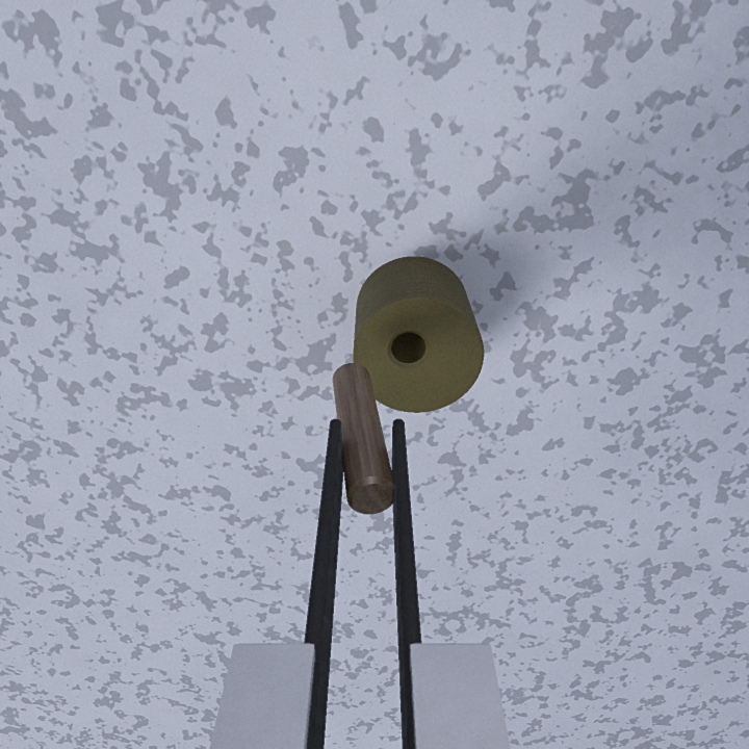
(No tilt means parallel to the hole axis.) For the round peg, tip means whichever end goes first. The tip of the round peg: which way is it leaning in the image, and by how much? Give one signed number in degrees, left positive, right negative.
7°
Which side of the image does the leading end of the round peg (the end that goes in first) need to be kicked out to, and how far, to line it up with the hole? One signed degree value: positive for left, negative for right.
-7°
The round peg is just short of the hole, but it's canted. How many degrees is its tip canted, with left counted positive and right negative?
+7°
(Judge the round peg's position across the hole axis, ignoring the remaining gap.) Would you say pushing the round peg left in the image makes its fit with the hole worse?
Yes
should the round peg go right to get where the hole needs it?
yes
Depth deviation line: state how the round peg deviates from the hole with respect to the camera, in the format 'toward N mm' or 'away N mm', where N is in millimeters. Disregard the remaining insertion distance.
toward 2.7 mm
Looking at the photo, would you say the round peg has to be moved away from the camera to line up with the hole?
Yes
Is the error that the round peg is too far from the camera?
No
